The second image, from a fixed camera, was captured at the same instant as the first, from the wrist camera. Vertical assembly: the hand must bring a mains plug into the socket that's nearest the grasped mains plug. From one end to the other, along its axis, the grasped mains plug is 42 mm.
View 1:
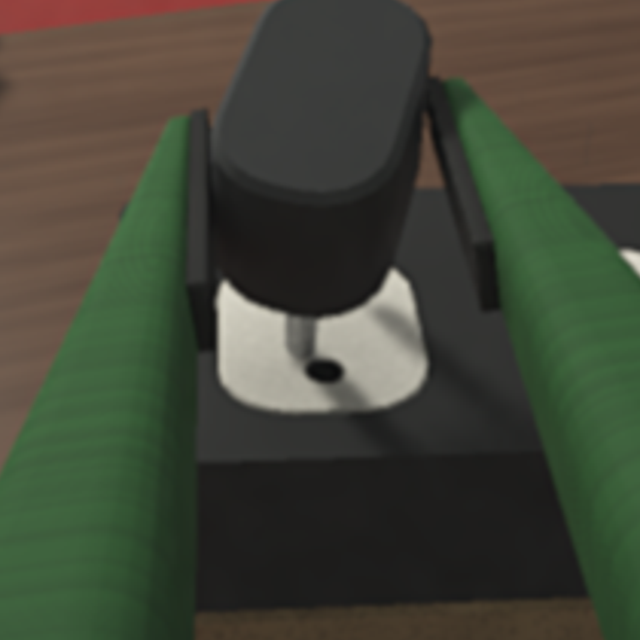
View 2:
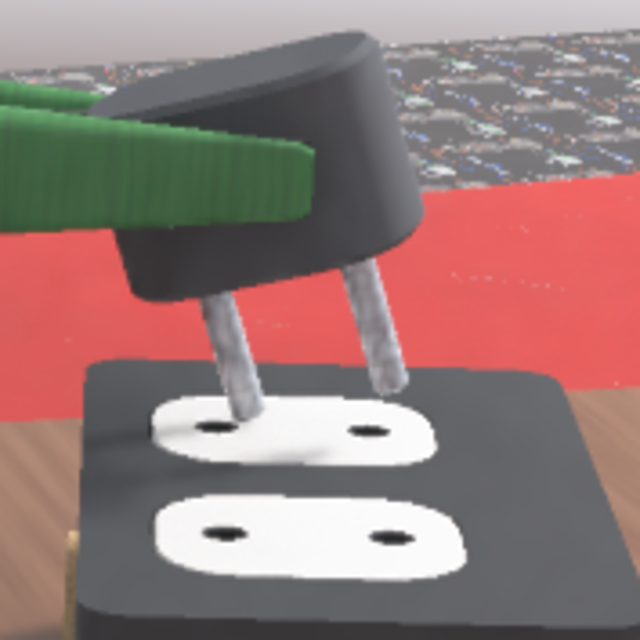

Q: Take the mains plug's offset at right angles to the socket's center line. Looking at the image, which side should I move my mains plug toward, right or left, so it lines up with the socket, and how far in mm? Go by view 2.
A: Left, 3.4 mm

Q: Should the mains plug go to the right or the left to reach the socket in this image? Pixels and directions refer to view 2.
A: The left

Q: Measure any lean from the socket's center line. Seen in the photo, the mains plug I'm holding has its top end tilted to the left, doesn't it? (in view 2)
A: Yes
